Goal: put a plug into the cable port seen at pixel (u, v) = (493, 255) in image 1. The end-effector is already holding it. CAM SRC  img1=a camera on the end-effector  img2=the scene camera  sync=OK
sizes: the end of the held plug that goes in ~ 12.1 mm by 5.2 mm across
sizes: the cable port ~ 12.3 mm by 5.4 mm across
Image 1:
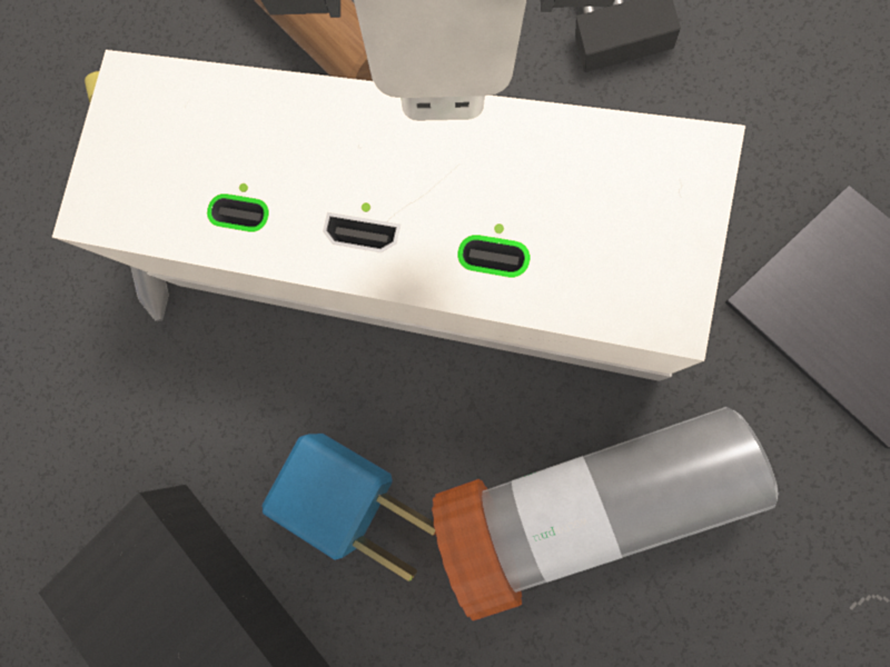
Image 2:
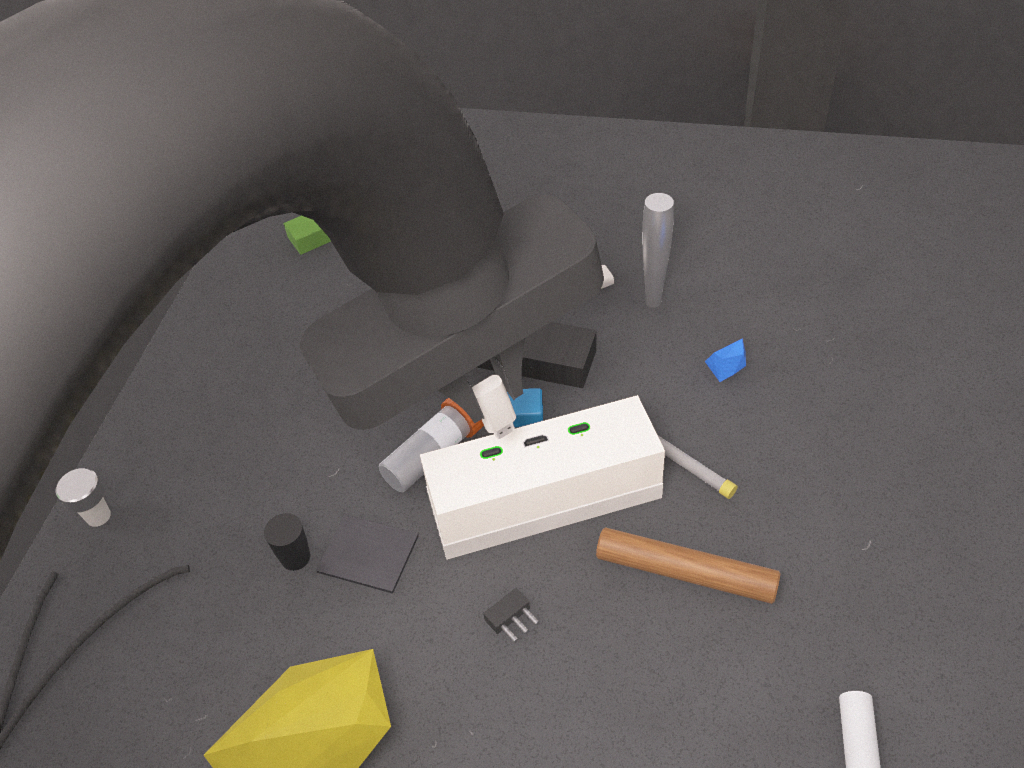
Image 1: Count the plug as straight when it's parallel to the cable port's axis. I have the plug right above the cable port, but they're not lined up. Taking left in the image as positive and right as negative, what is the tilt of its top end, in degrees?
-8°
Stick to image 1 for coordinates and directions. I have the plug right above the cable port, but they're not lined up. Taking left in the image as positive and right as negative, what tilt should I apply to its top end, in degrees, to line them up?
8°
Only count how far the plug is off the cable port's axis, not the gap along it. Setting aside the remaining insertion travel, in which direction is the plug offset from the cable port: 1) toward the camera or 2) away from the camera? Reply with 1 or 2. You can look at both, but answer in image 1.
2
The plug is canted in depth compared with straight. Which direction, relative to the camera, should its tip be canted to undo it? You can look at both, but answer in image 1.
Toward the camera
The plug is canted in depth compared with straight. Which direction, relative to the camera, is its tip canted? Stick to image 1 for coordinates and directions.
Away from the camera
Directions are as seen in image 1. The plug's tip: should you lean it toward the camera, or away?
toward
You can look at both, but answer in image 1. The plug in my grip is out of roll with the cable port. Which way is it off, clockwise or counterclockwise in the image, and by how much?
Counterclockwise, by 14°.
